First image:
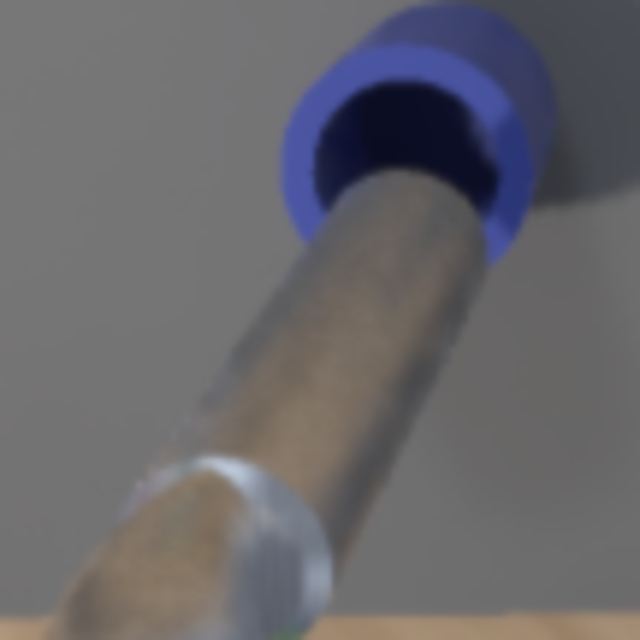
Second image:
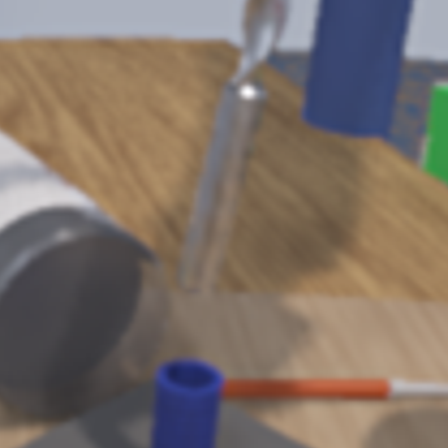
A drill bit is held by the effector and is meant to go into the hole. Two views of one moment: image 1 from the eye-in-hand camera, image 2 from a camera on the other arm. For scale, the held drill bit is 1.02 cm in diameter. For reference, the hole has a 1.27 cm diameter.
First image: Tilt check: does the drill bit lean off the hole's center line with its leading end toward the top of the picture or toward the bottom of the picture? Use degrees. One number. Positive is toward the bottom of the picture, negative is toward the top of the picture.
-7

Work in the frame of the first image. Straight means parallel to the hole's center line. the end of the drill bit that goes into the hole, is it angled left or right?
right

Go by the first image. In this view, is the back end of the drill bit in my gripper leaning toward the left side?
Yes
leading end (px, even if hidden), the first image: (407,248)
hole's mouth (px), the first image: (406,173)
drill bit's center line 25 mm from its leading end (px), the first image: (327,385)
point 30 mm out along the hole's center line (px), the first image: (356,246)
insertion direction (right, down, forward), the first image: [0.03, -0.33, 0.94]
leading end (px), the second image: (194,286)
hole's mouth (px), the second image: (190,375)
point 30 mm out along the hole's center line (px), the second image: (201,267)
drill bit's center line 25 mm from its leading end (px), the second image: (219,190)
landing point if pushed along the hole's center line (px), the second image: (186,370)
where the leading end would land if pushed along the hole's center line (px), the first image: (441,190)

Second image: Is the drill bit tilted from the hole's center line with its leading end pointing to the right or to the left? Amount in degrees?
8° left

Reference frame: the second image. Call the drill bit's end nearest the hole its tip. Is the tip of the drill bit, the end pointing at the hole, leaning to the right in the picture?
No
